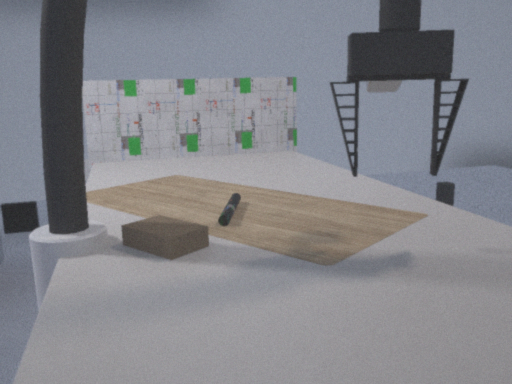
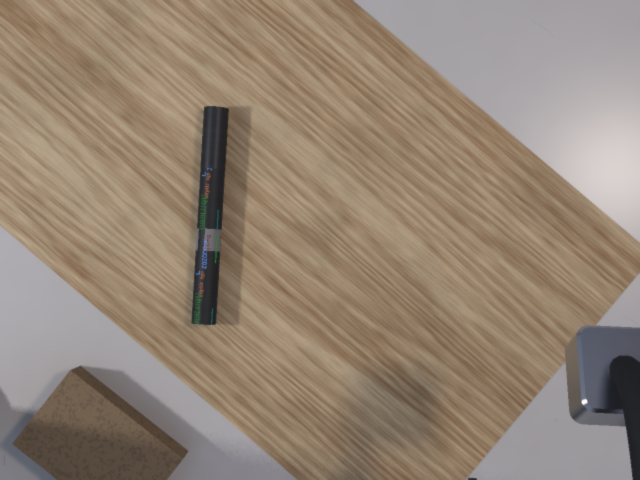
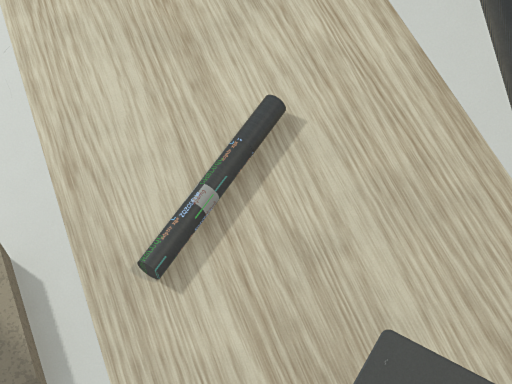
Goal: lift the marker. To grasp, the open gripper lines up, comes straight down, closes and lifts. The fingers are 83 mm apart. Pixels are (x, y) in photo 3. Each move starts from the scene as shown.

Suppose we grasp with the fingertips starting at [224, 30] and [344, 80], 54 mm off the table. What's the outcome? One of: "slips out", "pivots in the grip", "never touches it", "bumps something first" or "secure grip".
never touches it

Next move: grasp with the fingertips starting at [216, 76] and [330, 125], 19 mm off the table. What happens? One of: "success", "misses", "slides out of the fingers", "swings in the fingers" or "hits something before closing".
misses

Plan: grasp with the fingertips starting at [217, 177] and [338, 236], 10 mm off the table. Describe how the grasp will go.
A finger hits the marker on the way in.

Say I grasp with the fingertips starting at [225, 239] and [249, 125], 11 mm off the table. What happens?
A finger hits the marker on the way in.

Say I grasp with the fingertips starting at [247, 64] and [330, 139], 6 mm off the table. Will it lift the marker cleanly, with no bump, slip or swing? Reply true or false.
false
